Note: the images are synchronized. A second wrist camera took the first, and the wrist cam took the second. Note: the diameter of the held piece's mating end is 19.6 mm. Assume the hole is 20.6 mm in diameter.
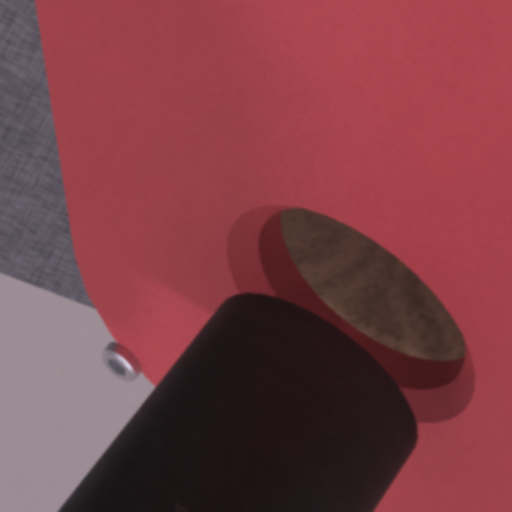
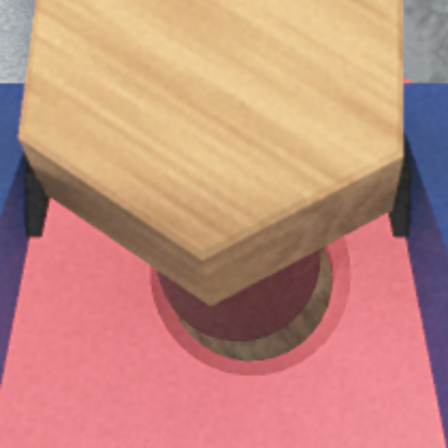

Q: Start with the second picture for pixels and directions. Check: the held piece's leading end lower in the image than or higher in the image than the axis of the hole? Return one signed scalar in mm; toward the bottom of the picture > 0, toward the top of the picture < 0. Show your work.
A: Tip at (238, 255), hole at (250, 269)
Gap along the axis ≈ 5.8 mm
Pushed straight in, it lands at (237, 267)
Its miss has a component of 2.3 px toward the top of the picture
Scale that way ≈ 8.37 px/mm
Offset = 2.3 / 8.37 = 0.3 mm
=> -0.3
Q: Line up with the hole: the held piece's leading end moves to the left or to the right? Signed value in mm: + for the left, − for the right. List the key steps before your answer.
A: Tip at (238, 255), hole at (250, 269)
Gap along the axis ≈ 5.8 mm
Pushed straight in, it lands at (237, 267)
Its miss has a component of 12.5 px to the left
Scale that way ≈ 8.17 px/mm
Offset = 12.5 / 8.17 = 1.5 mm
=> -1.5
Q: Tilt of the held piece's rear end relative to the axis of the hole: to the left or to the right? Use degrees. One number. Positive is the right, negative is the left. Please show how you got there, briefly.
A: Tip at (238, 255)
50 mm back along its center line: (224, 121)
If it were straight, that would be at (244, 125)
The difference has a component of 19.9 px to the left
At about 10.82 px/mm, that's 19.9 / 10.82 = 1.8 mm
Its rear end leans asin(1.8 / 50) = 2° that way, so its tip points to the right
=> -2
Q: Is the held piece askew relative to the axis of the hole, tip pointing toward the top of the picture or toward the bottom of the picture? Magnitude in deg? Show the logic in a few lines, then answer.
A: Tip at (238, 255)
50 mm back along its center line: (224, 121)
If it were straight, that would be at (244, 125)
The difference has a component of 4.0 px toward the top of the picture
At about 10.59 px/mm, that's 4.0 / 10.59 = 0.4 mm
Its rear end leans asin(0.4 / 50) = 0° that way
=> 0°
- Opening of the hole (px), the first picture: (345, 316)
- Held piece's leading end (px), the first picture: (314, 378)
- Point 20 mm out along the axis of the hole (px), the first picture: (208, 495)
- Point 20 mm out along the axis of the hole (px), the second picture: (253, 227)
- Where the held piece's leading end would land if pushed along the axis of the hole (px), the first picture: (351, 330)
